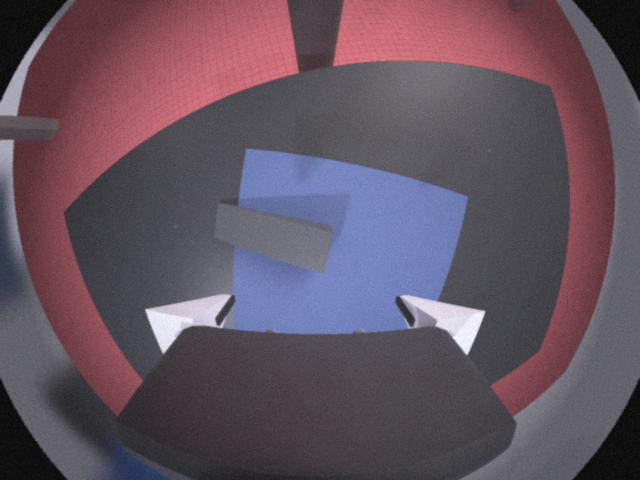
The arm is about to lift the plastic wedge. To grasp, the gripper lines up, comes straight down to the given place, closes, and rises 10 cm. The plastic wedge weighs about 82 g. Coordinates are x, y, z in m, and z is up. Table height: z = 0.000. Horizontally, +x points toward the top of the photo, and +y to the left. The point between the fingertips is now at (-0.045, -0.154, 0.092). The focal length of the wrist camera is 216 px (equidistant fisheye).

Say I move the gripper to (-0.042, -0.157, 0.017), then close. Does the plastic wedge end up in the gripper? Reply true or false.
false

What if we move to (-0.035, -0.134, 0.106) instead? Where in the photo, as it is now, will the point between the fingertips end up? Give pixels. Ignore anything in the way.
(278, 299)

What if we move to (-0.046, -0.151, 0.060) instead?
(311, 282)

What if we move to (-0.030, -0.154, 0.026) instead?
(315, 249)

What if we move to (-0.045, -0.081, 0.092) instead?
(209, 297)

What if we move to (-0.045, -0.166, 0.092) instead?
(333, 301)

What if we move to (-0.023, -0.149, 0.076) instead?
(307, 260)

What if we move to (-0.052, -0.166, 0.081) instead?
(332, 302)
